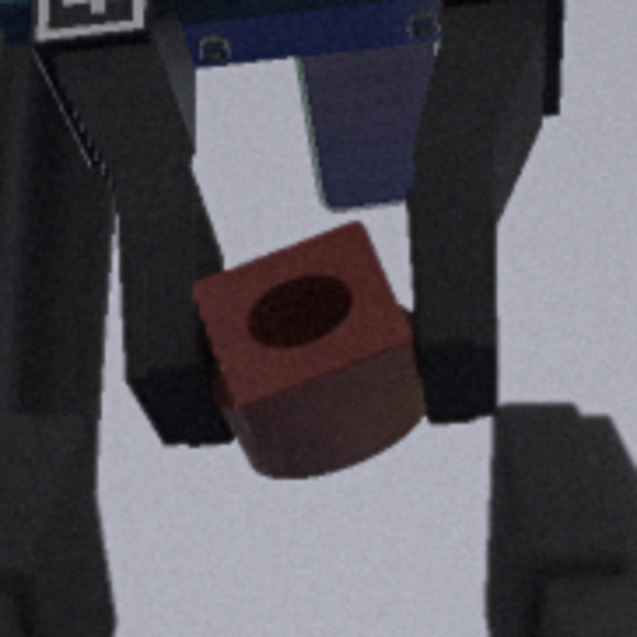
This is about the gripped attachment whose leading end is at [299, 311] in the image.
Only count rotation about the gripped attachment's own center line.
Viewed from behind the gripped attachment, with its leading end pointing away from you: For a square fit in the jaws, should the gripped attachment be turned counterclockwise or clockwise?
Counterclockwise
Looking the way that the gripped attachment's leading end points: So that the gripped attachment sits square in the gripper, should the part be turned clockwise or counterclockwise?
Counterclockwise
